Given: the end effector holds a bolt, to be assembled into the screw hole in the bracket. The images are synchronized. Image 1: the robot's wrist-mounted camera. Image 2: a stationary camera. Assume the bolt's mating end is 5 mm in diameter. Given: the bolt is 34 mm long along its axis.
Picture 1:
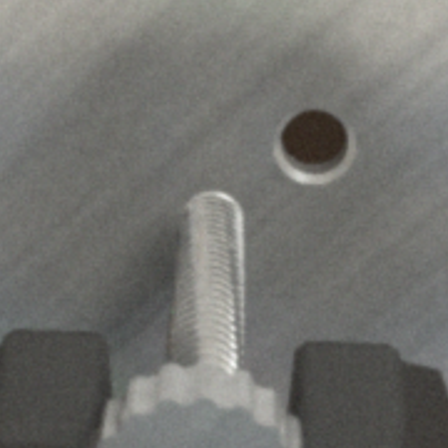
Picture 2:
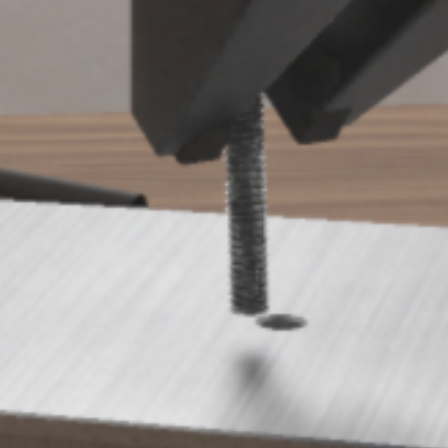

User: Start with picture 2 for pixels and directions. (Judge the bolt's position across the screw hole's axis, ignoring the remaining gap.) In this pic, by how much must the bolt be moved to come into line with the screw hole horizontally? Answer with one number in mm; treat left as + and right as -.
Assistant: -3.8 mm
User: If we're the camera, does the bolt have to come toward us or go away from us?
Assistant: away from us
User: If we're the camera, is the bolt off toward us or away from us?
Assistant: toward us
